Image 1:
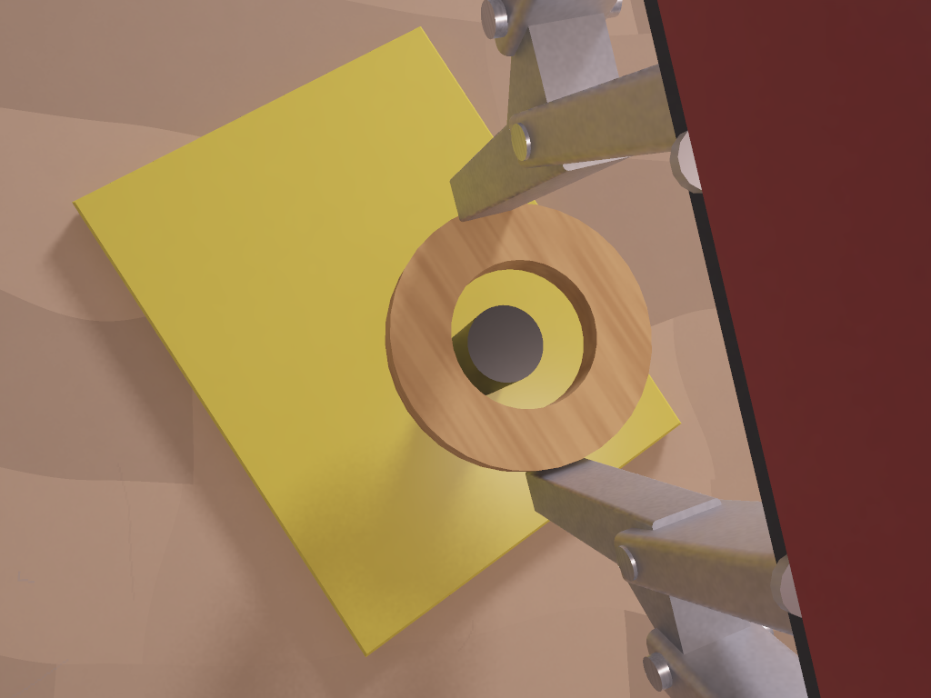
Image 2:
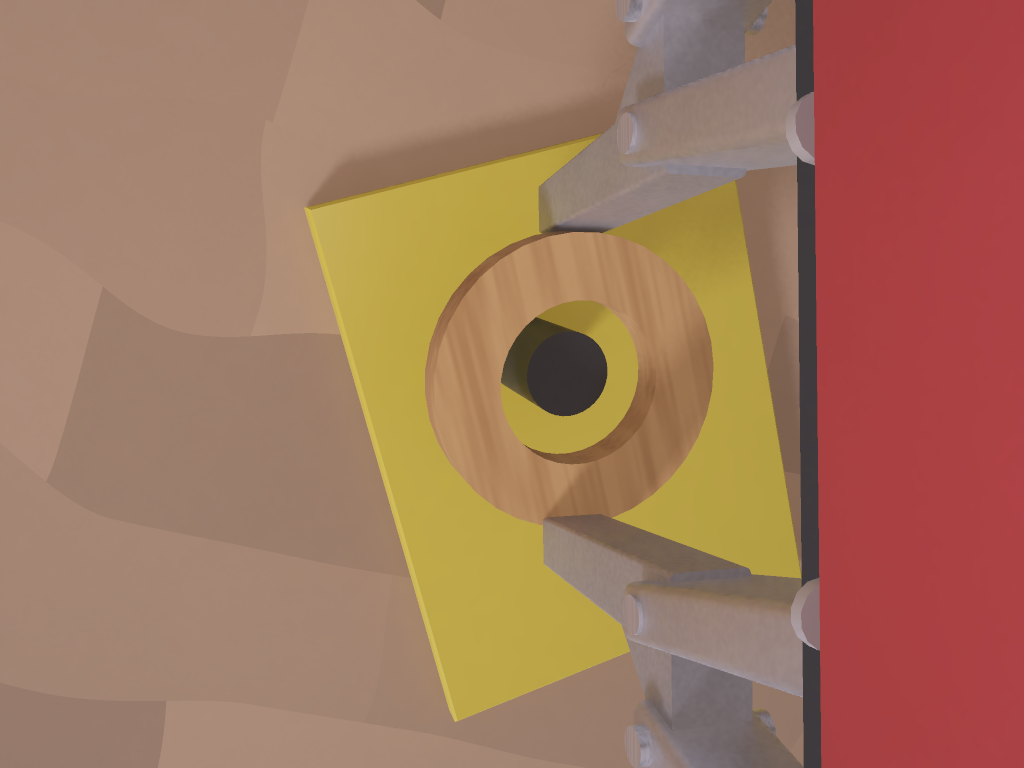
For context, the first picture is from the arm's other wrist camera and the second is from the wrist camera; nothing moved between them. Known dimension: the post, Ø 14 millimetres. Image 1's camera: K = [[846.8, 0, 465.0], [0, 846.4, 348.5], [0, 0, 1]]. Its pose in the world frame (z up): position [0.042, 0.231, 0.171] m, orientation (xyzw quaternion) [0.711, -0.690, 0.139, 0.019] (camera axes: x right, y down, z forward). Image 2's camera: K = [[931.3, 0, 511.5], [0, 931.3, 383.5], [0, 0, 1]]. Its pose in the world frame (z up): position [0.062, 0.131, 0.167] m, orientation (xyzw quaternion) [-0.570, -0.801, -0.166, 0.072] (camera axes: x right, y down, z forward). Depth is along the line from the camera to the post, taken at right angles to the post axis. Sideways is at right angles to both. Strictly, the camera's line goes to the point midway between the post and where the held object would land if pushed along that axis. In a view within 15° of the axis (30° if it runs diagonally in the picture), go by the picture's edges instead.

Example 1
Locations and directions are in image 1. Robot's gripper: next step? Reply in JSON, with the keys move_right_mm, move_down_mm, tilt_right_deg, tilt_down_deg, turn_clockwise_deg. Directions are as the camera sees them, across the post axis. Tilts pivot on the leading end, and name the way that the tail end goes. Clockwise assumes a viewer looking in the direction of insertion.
{"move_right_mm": -1.1, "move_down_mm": 0.3, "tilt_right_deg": 0, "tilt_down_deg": 0, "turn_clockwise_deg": 0}
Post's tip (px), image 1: (505, 343)
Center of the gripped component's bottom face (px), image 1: (514, 340)
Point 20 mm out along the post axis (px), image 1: (540, 321)
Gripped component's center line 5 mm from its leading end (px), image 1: (523, 335)
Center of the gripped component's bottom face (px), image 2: (565, 376)
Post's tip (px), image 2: (567, 374)
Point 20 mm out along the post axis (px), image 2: (618, 398)
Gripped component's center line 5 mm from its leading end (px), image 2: (576, 381)
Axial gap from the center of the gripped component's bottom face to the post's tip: 1.9 mm
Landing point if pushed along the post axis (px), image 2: (561, 374)
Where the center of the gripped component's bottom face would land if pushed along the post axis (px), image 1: (511, 342)
